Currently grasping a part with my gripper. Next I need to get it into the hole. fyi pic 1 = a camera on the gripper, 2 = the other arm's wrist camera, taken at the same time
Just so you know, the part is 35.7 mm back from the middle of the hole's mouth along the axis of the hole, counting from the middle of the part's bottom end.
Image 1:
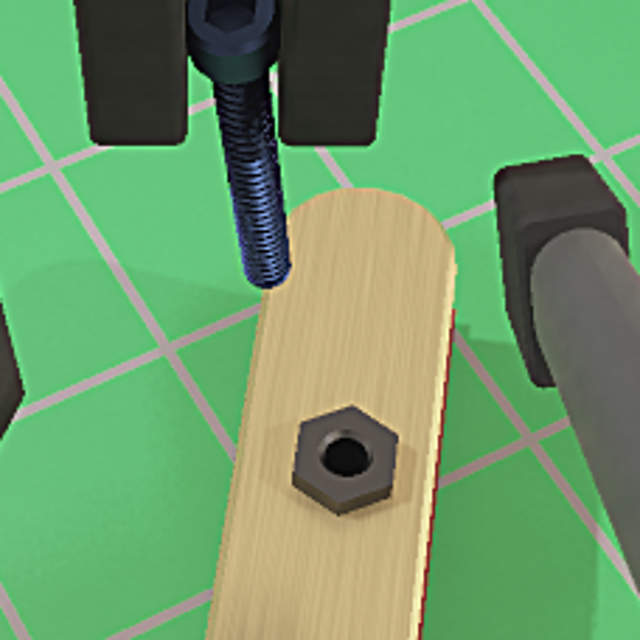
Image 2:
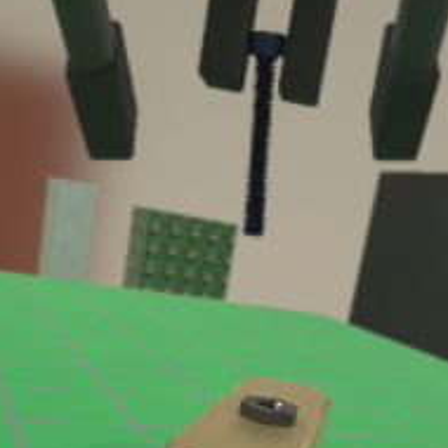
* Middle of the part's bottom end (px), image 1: [267, 268]
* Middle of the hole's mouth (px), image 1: [346, 453]
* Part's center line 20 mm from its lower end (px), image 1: [250, 150]
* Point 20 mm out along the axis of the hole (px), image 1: [358, 357]
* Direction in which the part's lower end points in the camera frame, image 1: [0.08, 0.28, 0.96]
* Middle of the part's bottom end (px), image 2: [253, 234]
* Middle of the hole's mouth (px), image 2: [270, 404]
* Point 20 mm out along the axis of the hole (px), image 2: [287, 316]
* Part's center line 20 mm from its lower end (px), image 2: [260, 134]
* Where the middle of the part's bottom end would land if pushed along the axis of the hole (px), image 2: [224, 395]
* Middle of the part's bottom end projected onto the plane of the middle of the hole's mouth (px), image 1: [261, 455]

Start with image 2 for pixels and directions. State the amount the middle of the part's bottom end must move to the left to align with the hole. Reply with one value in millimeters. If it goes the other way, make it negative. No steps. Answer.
-10.3

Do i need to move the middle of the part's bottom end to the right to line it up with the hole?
Yes

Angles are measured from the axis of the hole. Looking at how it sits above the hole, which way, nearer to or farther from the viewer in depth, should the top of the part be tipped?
Away from the viewer

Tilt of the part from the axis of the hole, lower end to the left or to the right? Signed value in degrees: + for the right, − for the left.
6

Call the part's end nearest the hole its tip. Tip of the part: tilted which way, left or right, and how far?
6° to the right
